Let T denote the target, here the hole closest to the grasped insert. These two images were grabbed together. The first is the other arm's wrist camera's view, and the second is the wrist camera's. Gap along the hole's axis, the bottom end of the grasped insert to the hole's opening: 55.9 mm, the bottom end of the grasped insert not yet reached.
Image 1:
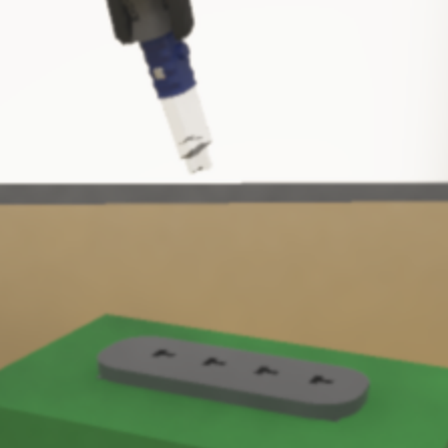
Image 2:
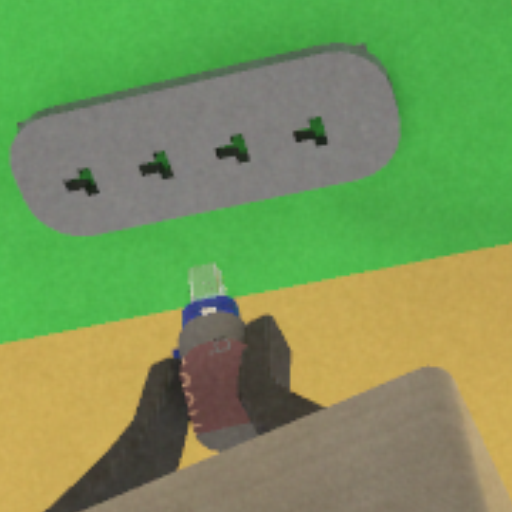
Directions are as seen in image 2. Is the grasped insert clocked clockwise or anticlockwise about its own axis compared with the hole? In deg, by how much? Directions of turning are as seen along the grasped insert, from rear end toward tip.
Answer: Can't tell exactly from this view: probably between 21 deg clockwise and 6 deg anticlockwise. I'd look again from closer, or from another side.

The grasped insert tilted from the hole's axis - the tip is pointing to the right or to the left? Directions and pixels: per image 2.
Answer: left

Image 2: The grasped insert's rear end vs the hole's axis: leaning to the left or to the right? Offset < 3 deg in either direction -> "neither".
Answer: right

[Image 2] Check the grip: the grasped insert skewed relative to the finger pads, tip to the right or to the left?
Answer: left

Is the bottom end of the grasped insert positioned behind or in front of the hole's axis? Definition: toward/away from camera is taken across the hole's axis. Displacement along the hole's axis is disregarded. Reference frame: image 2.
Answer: in front

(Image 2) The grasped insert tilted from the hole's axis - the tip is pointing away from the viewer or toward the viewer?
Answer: away

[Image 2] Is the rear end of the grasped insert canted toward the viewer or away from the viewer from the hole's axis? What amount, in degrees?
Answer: toward, 17 deg

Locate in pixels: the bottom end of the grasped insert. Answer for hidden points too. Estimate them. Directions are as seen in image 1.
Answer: (203, 169)

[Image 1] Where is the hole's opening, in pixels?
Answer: (215, 362)

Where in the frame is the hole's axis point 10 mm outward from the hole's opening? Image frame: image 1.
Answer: (214, 330)

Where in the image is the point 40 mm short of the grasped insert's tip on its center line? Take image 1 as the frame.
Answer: (150, 7)

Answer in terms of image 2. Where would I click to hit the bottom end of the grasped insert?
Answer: (207, 288)

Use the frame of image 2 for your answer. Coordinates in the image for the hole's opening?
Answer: (231, 150)

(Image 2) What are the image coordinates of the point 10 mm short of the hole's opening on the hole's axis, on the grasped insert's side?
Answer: (227, 173)

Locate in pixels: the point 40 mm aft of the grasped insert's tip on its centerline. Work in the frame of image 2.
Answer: (222, 381)

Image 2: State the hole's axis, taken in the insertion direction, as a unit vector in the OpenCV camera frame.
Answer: [0.02, -0.55, 0.83]

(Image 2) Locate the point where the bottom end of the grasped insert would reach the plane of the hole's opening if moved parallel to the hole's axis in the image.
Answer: (233, 136)

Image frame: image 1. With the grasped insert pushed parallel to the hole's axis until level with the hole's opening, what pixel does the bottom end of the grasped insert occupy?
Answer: (207, 365)
